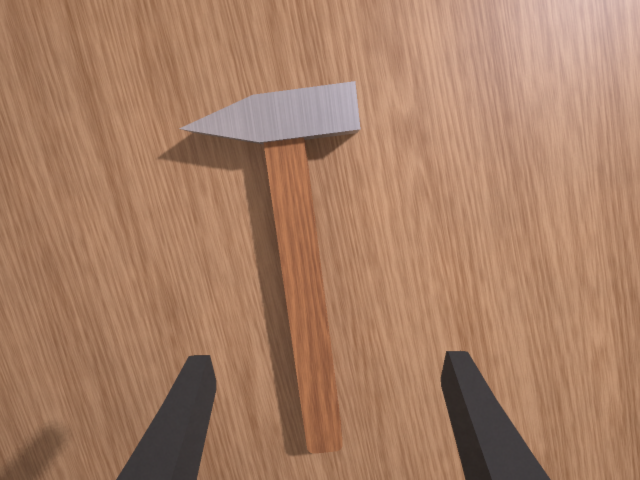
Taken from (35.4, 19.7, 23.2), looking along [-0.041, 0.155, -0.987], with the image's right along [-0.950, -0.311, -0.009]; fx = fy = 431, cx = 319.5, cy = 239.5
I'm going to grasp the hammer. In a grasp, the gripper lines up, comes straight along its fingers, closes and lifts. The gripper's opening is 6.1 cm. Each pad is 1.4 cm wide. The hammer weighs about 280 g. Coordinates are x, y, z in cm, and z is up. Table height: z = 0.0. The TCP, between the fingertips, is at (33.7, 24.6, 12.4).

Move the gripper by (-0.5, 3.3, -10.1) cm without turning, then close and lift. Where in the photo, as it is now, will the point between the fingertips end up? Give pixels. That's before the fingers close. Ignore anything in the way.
(314, 338)

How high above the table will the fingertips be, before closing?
2.3 cm

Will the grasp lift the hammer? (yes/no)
no
